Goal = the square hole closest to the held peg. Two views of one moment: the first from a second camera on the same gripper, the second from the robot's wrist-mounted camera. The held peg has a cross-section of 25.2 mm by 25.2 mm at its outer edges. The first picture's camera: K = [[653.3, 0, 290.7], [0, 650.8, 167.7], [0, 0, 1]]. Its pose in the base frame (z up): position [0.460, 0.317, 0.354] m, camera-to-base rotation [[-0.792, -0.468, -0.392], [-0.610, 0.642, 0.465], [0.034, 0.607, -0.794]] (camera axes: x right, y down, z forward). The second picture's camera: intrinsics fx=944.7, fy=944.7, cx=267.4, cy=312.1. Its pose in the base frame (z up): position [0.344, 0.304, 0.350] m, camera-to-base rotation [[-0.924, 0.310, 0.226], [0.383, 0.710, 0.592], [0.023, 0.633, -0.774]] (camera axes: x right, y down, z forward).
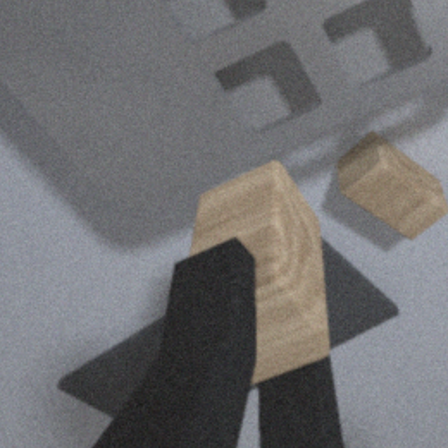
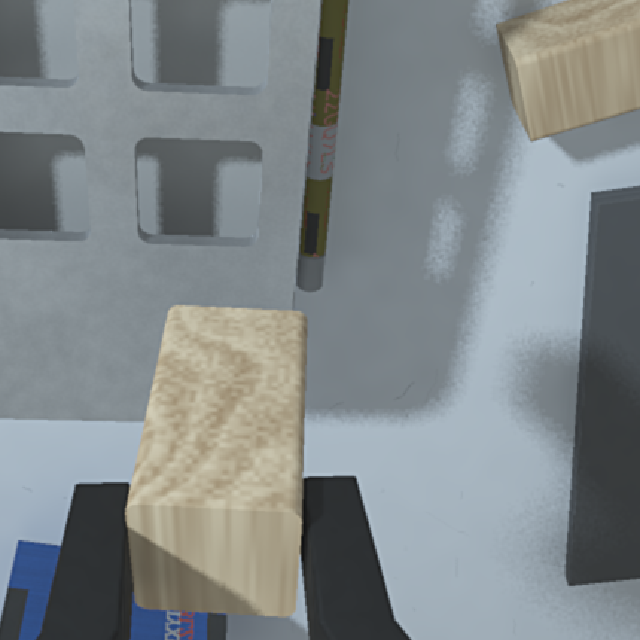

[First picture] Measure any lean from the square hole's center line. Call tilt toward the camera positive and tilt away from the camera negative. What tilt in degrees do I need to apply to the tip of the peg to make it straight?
+4°
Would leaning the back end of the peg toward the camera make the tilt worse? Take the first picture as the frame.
Yes
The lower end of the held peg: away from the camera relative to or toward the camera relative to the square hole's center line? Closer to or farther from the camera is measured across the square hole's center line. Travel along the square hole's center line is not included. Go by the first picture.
away
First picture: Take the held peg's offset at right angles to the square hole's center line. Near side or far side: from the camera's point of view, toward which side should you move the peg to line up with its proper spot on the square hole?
Near side
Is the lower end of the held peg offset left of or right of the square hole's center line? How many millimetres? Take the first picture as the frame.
left, 2.4 mm
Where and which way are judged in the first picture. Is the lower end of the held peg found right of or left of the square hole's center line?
left
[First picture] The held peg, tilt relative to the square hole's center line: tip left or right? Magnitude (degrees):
right, 1°
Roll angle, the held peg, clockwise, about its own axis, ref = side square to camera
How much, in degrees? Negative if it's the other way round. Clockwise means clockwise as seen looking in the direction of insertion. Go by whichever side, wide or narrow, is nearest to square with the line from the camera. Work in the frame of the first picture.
-32
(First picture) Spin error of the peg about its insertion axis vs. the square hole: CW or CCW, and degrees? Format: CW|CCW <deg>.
CCW 2
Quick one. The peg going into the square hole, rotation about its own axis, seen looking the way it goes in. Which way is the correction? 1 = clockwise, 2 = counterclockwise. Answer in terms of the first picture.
1
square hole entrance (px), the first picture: [268, 90]
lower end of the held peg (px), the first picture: [260, 211]
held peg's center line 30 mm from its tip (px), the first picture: [256, 287]
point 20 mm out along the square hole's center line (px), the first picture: [268, 124]
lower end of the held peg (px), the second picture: [237, 361]
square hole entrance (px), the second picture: [198, 194]
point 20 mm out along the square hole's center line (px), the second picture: [195, 247]
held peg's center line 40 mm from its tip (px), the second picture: [217, 532]
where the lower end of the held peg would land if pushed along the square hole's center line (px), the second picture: [237, 224]
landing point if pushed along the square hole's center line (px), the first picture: [260, 119]
